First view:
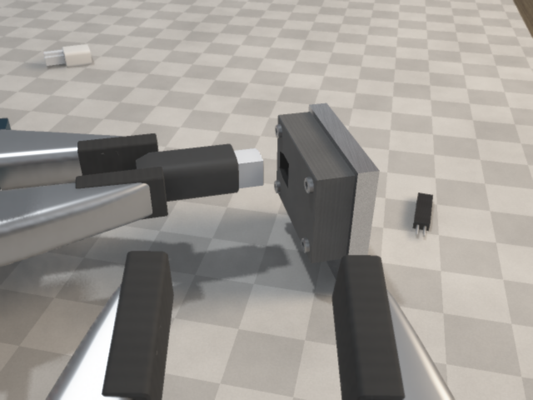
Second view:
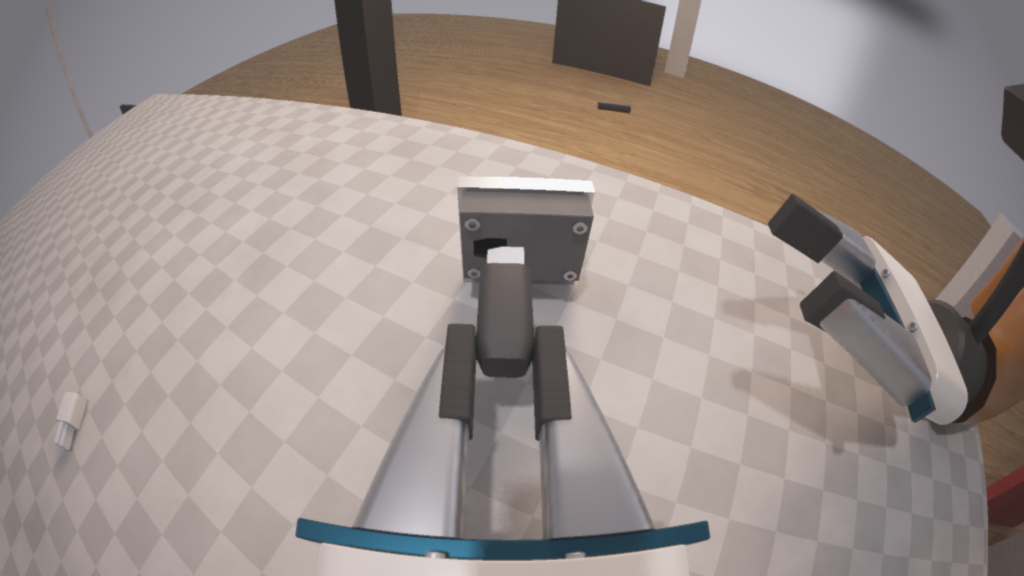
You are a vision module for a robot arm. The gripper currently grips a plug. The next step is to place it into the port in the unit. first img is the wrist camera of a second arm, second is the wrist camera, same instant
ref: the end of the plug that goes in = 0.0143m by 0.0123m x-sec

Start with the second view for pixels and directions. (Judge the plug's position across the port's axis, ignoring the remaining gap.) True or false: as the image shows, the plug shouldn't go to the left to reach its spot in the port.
False
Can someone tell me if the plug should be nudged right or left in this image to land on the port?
It should be nudged left.
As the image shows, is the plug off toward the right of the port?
Yes
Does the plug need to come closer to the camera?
No.
